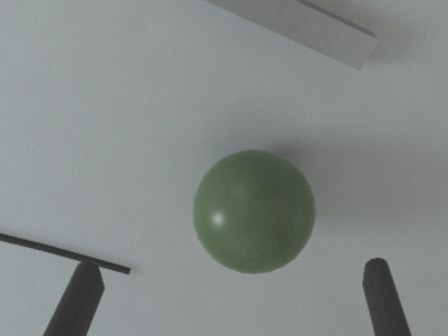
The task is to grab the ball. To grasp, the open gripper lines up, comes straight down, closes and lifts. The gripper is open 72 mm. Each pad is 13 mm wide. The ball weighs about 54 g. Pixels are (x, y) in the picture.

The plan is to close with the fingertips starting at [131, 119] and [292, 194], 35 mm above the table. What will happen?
A finger hits the ball on the way in.
